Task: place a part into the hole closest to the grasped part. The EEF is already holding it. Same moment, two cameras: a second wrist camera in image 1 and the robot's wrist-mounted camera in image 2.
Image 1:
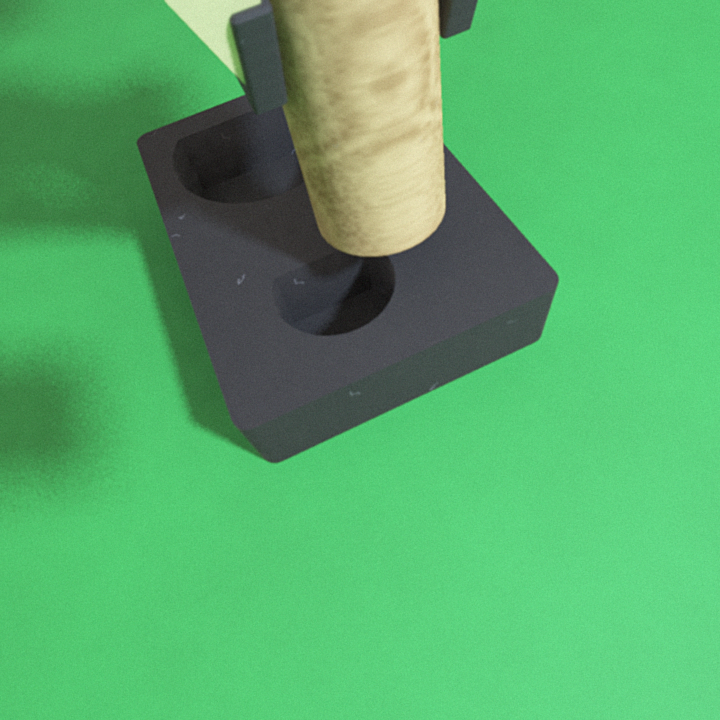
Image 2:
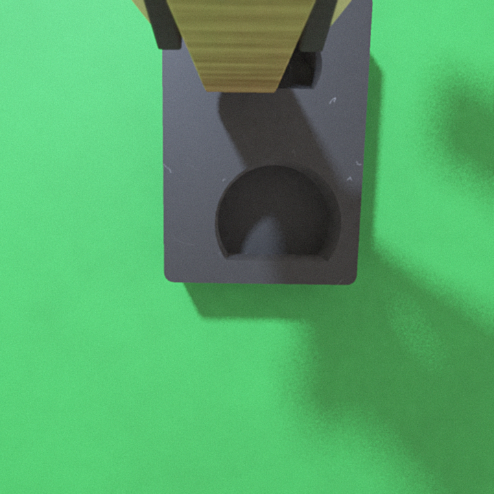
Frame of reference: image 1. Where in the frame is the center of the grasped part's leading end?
(380, 209)
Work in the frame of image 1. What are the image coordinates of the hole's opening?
(333, 282)
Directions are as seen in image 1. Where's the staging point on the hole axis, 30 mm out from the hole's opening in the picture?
(299, 162)
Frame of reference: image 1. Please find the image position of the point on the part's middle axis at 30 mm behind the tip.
(353, 50)
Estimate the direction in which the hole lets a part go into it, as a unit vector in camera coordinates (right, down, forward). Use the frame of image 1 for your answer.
[0.13, 0.49, 0.86]
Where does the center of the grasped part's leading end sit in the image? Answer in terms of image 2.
(240, 66)
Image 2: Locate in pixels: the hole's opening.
(283, 64)
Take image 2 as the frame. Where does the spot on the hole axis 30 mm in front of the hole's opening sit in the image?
(297, 16)
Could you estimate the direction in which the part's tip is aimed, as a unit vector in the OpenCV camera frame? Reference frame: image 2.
[-0.02, -0.21, 0.98]
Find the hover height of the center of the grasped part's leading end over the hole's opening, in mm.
9.3 mm
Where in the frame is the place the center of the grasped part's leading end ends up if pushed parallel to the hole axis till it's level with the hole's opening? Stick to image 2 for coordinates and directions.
(240, 77)
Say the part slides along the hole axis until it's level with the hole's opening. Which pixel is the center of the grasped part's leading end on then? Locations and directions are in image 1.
(384, 242)
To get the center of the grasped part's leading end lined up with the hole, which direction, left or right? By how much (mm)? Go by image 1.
Left, 12.1 mm
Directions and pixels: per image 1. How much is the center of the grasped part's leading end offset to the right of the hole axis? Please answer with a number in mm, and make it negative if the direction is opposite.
12.1
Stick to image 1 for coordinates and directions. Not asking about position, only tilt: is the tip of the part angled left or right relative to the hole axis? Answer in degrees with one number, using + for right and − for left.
1
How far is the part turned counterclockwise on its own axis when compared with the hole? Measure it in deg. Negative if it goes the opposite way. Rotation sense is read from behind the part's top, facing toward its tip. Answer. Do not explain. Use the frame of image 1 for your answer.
1
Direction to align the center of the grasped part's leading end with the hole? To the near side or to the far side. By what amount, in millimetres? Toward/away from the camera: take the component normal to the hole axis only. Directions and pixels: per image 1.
Near side, 7.9 mm
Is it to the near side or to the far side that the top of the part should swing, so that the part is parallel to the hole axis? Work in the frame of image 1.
Near side
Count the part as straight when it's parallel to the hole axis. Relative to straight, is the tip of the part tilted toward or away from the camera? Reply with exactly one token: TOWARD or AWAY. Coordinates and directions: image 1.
TOWARD
